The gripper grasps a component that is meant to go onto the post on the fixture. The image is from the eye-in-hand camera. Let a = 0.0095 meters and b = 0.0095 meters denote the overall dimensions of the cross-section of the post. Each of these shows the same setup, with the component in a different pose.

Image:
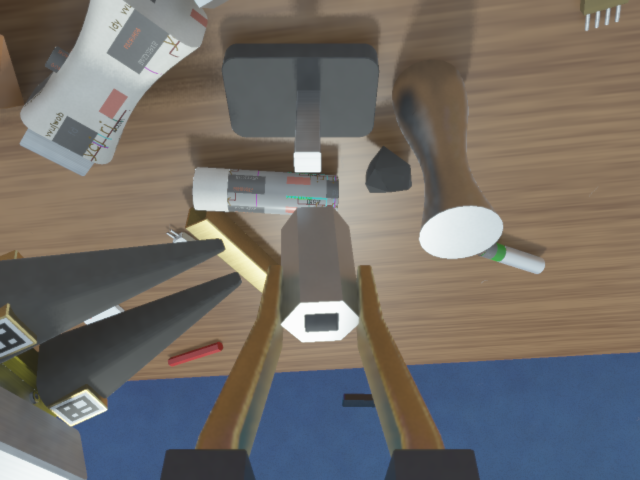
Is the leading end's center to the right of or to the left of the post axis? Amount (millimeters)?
Right, 3.0 mm
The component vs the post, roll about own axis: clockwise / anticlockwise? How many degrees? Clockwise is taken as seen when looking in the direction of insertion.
0 degrees

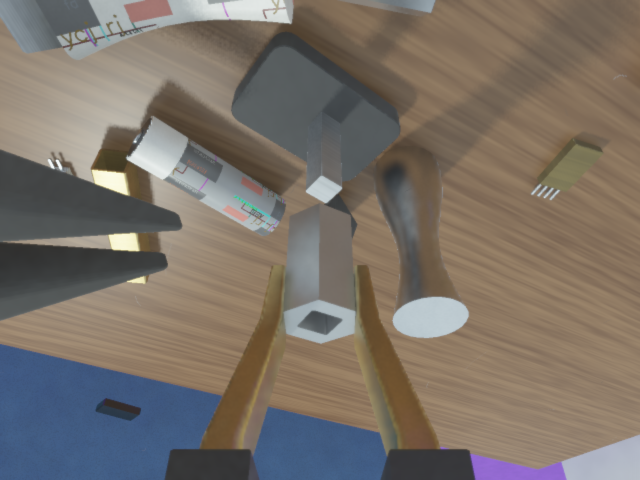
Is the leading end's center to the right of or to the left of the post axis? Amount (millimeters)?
Left, 1.1 mm
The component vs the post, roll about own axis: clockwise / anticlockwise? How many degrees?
Anticlockwise, 9 degrees

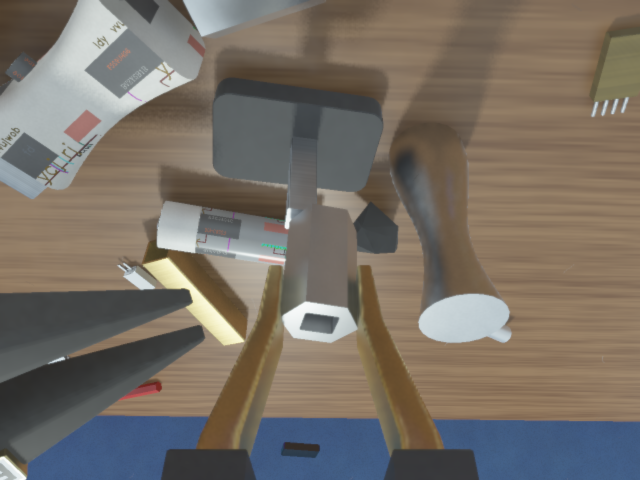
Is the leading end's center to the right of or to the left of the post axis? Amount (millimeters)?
Right, 7.5 mm
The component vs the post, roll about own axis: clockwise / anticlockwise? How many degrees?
Clockwise, 3 degrees

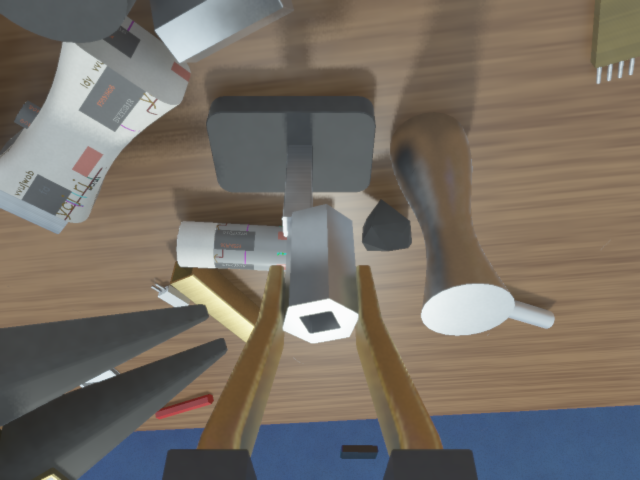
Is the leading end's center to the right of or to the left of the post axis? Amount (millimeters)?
Right, 7.2 mm
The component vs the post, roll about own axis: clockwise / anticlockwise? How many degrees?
Anticlockwise, 18 degrees

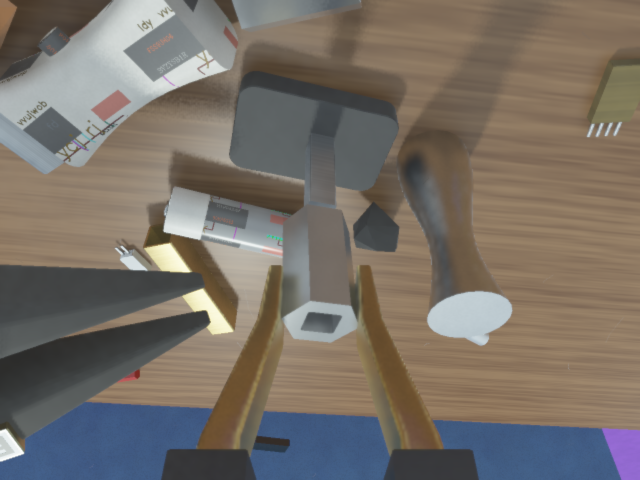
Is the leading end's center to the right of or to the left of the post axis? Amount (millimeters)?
Left, 1.1 mm
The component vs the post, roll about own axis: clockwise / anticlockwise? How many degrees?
0 degrees

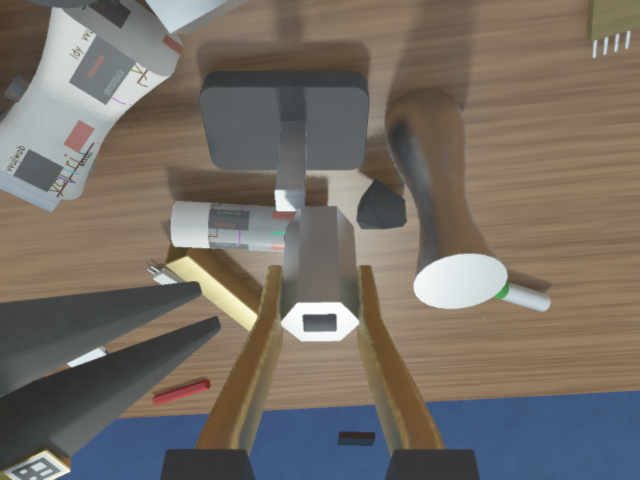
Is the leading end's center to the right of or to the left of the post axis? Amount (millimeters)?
Right, 10.0 mm
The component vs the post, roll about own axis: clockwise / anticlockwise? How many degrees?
Anticlockwise, 2 degrees
